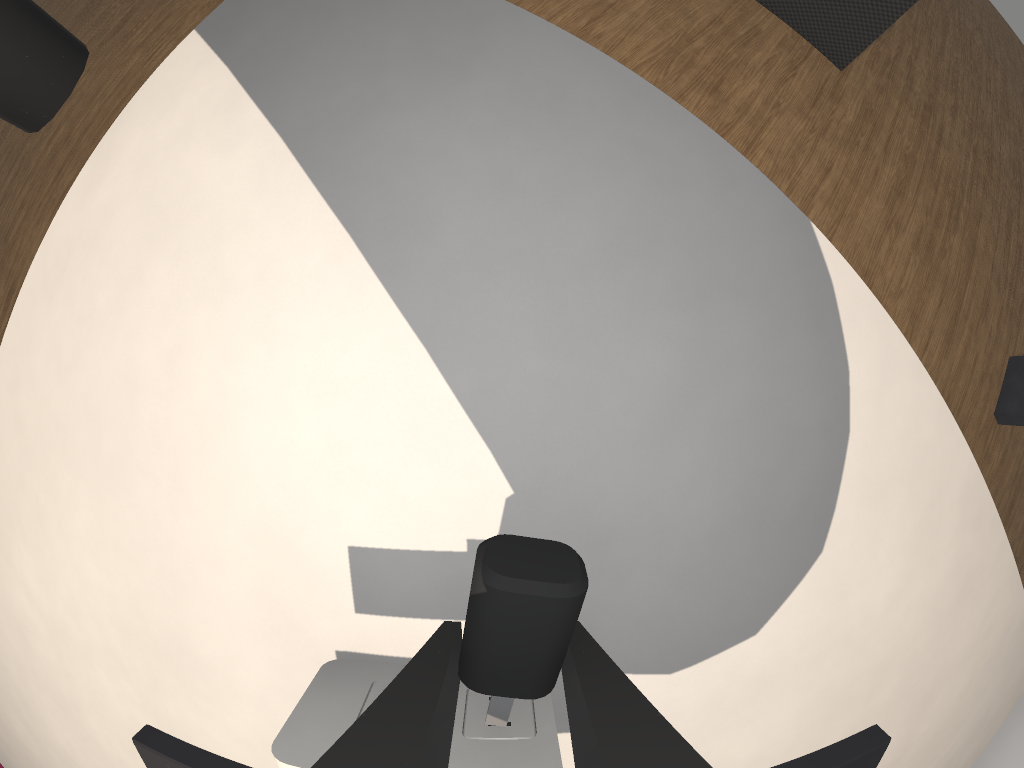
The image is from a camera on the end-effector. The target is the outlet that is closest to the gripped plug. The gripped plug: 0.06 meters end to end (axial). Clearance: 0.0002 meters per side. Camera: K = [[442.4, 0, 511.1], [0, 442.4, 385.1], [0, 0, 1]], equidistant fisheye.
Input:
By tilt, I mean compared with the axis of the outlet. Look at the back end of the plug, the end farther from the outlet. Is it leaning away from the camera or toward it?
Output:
Toward it
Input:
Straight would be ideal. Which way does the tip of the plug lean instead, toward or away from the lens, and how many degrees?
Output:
Away from the lens, 11°
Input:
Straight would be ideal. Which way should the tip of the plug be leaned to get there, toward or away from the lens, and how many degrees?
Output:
Toward the lens, 11°
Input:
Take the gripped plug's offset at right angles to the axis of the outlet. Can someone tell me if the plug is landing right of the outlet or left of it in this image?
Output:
It's landing left of it.
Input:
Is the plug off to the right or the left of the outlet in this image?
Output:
The left
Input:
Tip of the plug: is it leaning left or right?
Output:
Left.
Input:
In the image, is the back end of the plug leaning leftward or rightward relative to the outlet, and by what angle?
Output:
Rightward, 9°
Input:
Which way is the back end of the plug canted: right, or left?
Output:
It's canted right.
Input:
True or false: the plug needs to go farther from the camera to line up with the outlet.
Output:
True
